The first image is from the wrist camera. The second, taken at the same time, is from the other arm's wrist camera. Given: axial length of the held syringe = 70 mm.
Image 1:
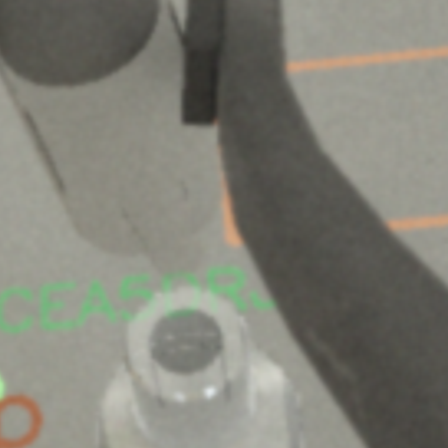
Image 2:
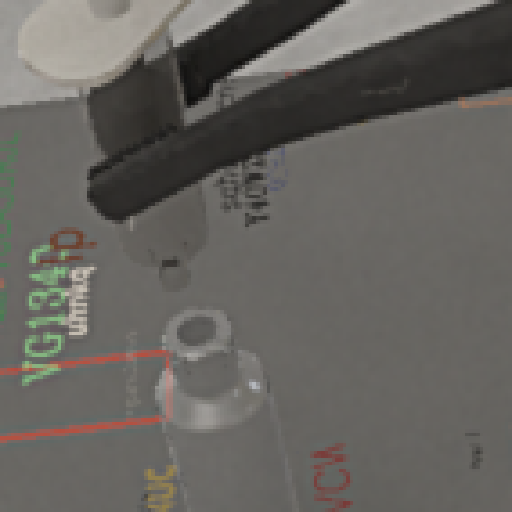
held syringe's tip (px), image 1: [178, 257]
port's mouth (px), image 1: [185, 340]
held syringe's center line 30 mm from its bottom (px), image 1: [86, 41]
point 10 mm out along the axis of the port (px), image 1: [174, 274]
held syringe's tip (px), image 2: [175, 281]
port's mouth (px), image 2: [196, 330]
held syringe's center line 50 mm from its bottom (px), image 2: [117, 35]
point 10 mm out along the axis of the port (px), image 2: [184, 284]
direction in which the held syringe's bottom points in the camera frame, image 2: [0.03, 0.49, 0.87]
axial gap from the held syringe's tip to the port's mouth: 11 mm
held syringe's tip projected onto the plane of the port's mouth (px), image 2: [188, 329]
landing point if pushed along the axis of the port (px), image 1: [188, 326]
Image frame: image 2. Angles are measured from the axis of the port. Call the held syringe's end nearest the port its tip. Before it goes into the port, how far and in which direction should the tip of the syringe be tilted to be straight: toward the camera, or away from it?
8° toward the camera
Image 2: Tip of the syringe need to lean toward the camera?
Yes
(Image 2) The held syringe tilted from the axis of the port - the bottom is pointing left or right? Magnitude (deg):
left, 1°
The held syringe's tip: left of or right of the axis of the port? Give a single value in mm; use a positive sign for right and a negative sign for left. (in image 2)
-1
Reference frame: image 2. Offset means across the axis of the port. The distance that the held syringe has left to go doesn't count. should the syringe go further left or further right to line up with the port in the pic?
further right
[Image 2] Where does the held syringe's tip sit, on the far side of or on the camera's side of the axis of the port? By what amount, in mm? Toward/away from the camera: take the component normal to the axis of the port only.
far side, 1 mm
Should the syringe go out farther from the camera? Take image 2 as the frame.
No
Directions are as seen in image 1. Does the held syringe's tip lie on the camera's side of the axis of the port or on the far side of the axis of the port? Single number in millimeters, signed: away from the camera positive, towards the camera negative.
1
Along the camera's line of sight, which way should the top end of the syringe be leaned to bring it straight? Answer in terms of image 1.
Away from the camera
